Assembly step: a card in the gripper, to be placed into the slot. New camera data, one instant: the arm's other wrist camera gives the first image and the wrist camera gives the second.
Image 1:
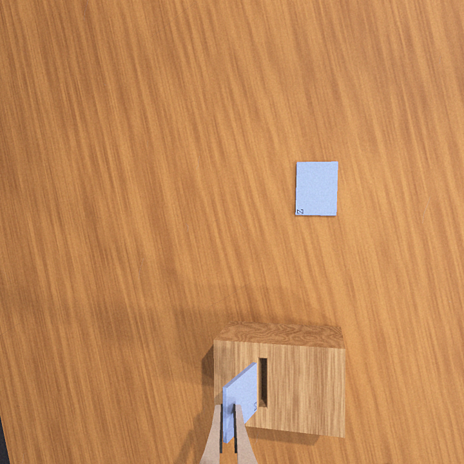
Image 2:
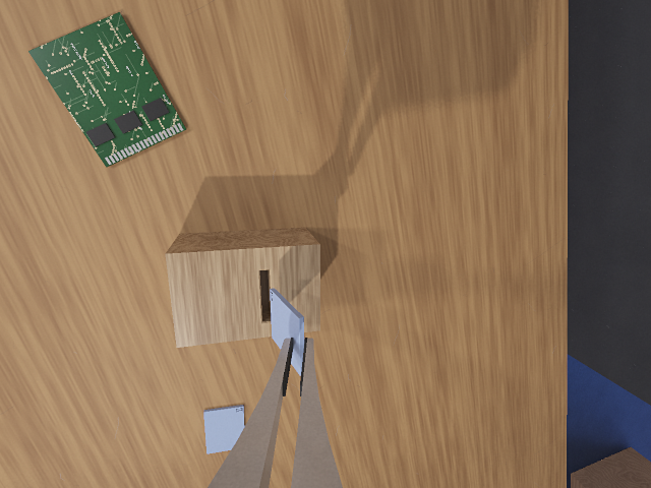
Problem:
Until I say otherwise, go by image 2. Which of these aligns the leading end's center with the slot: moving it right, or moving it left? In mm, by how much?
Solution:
2 mm left
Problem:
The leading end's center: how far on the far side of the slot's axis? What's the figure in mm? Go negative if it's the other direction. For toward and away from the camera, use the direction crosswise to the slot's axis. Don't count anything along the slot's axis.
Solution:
4
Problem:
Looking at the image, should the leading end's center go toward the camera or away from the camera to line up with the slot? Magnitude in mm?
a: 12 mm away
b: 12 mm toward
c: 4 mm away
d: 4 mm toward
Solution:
d
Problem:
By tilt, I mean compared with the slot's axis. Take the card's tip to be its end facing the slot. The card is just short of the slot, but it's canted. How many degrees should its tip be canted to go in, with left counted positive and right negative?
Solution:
-14°
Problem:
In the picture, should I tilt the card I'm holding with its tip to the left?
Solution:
No
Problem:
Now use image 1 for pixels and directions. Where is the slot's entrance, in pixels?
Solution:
[262, 383]
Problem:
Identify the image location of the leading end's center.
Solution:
[255, 385]
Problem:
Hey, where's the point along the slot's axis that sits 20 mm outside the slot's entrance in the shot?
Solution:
[256, 400]
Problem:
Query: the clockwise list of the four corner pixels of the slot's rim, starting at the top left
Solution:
[258, 358], [266, 358], [266, 408], [258, 407]
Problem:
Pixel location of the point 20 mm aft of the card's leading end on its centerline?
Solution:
[237, 403]
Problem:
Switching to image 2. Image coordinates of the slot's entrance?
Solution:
[266, 296]
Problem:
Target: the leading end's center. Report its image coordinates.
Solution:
[272, 313]
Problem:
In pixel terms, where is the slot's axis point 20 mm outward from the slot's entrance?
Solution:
[269, 315]
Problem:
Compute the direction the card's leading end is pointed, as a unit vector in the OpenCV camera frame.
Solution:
[-0.47, -0.23, 0.85]
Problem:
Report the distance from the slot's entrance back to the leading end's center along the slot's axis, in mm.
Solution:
11
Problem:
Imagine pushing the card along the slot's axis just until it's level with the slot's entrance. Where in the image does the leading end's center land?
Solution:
[270, 302]
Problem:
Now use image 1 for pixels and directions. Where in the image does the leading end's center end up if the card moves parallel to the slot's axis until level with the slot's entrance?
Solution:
[258, 376]
